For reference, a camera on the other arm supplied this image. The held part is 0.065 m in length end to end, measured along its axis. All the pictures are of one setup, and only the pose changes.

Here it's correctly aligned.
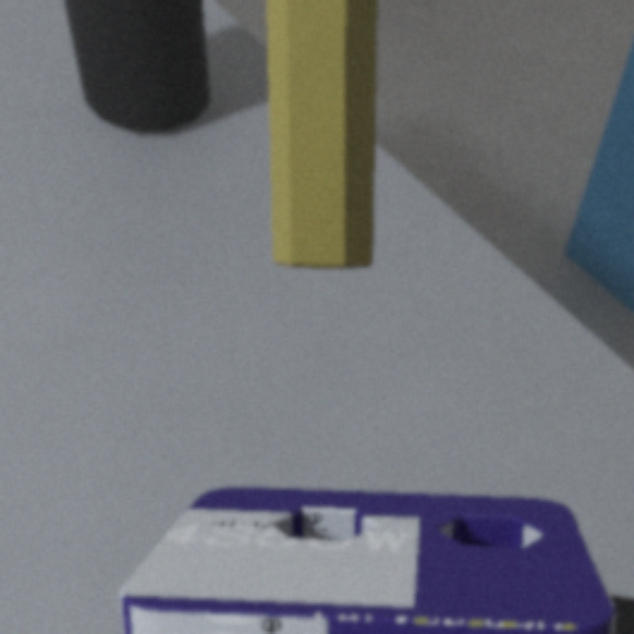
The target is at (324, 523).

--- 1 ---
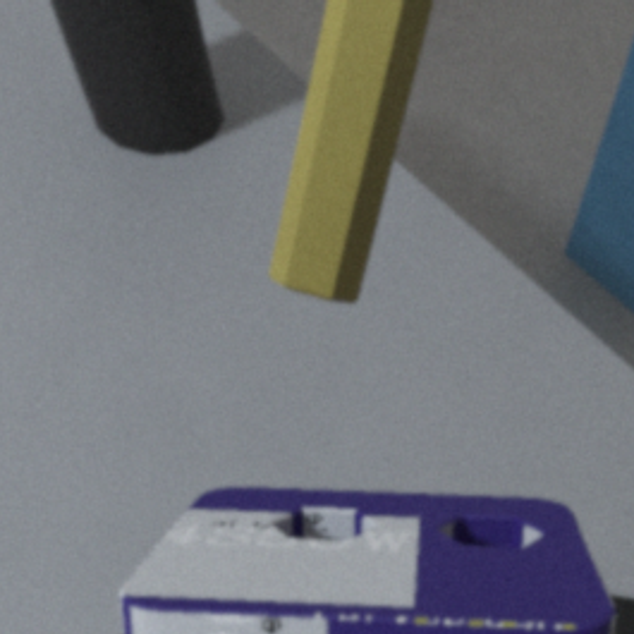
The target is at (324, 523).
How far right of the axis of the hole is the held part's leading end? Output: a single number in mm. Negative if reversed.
-1.2

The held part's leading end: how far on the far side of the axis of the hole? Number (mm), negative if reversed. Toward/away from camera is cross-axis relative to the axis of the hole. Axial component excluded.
8.4

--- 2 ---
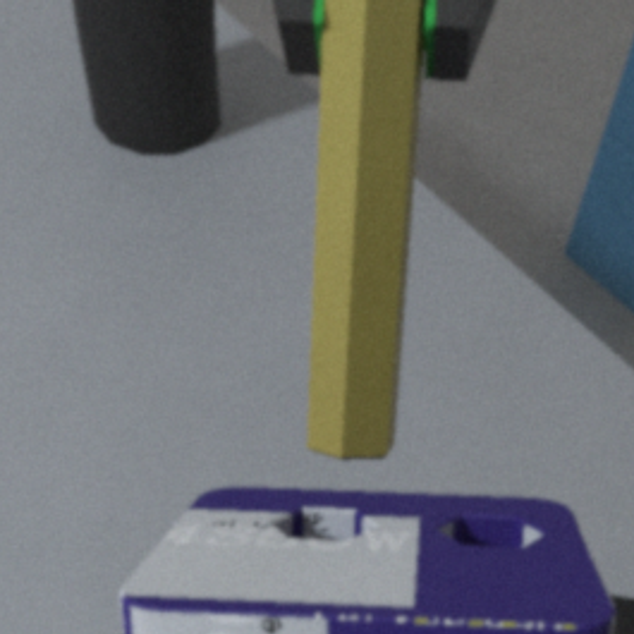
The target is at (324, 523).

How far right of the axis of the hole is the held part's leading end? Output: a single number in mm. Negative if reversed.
3.1

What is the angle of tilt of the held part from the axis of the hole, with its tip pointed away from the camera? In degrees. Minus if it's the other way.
0

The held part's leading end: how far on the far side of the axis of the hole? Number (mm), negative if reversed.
1.5

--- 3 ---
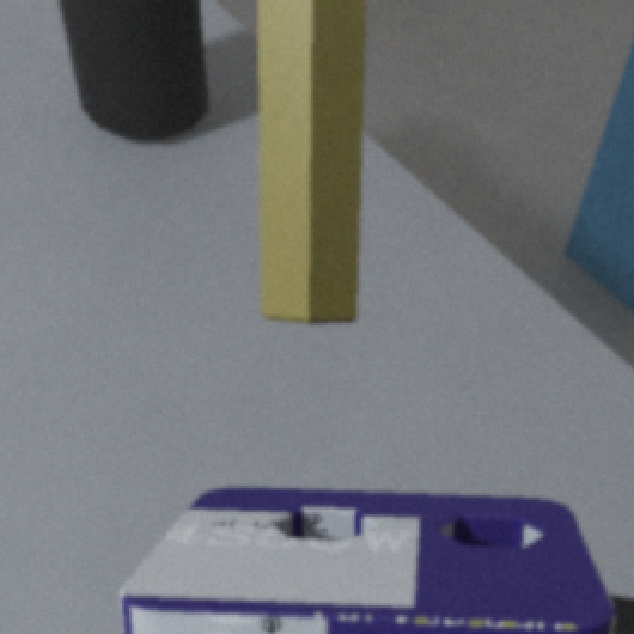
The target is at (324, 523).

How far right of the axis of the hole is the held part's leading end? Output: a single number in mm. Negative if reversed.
-1.4

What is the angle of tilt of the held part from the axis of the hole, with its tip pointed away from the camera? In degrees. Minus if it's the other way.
-1

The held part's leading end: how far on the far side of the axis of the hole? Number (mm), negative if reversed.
-8.4

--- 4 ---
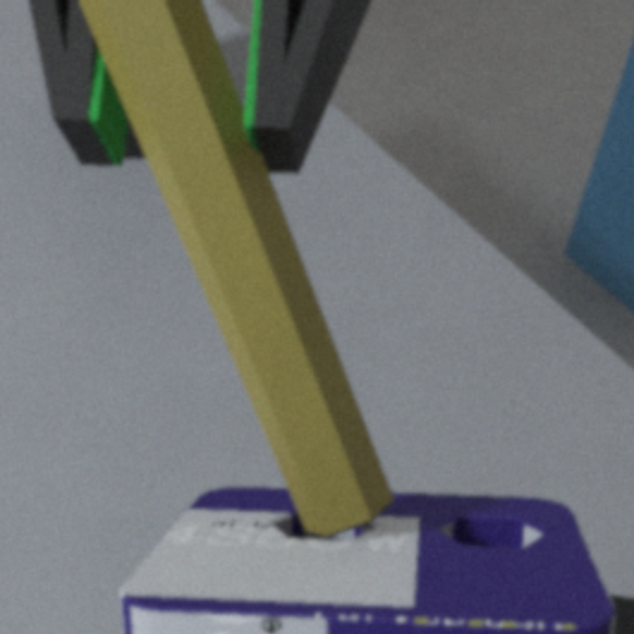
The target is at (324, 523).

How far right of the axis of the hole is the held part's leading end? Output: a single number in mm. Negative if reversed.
3.1

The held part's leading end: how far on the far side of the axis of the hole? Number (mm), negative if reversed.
-3.7

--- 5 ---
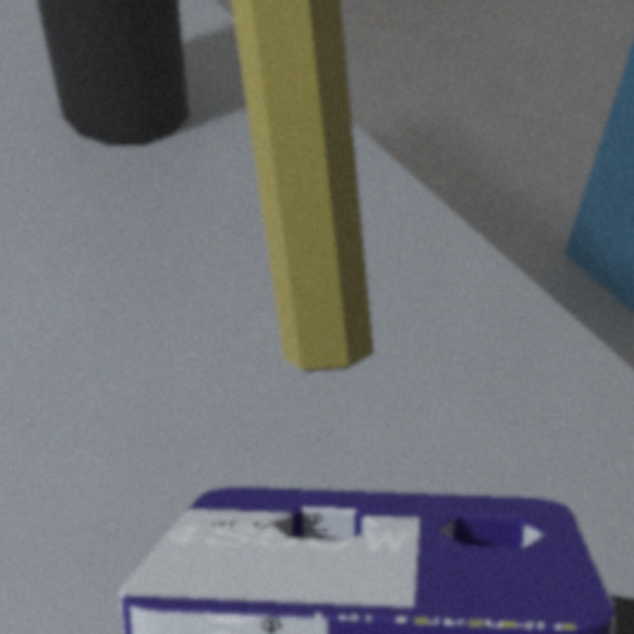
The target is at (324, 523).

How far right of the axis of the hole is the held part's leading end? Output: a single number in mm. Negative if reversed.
0.7

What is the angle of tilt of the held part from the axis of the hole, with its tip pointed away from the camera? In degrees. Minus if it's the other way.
8

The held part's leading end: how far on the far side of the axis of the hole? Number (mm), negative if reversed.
7.5

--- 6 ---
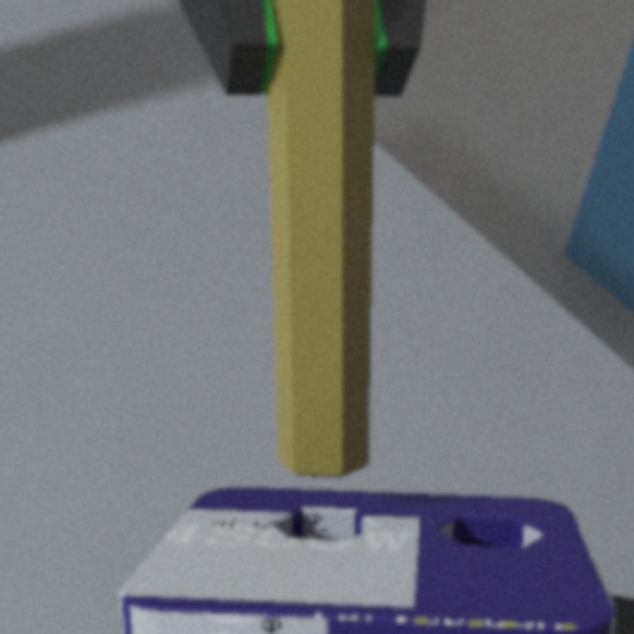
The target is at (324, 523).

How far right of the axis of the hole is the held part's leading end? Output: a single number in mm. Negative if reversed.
-0.1

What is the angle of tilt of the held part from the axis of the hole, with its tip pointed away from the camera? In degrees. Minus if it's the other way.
2

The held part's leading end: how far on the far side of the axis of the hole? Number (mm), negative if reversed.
1.8

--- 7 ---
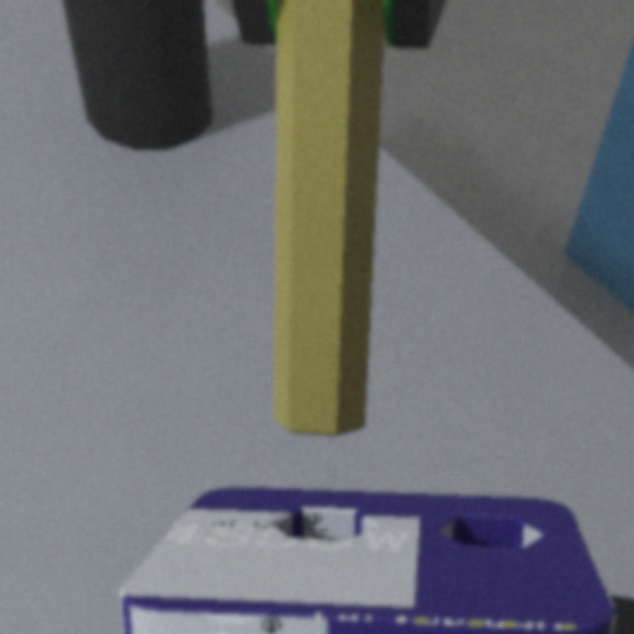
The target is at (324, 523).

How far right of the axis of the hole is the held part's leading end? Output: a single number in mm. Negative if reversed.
-0.5

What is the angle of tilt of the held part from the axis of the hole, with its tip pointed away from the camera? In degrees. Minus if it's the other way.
1

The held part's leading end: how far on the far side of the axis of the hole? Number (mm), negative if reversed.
1.8
